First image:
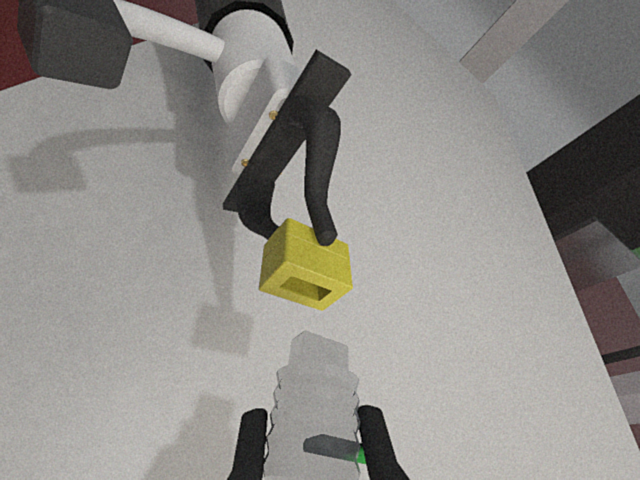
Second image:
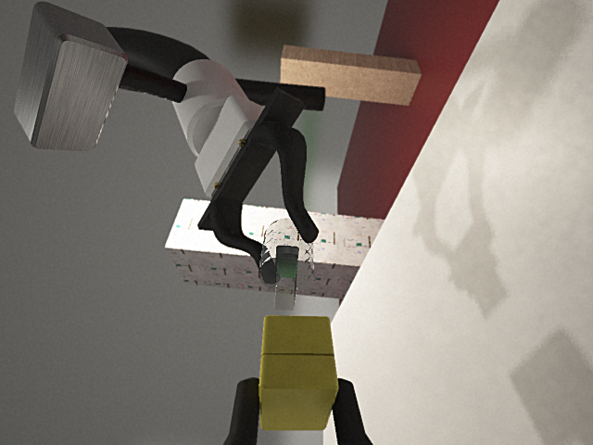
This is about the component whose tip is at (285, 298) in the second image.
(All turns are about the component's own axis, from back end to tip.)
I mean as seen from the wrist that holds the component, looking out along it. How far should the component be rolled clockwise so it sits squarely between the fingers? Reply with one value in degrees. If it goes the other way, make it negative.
-29

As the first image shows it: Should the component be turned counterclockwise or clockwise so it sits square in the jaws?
Counterclockwise

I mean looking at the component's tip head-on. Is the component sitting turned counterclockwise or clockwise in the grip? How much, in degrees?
29 deg counterclockwise

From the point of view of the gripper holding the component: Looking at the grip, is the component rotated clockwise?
Yes
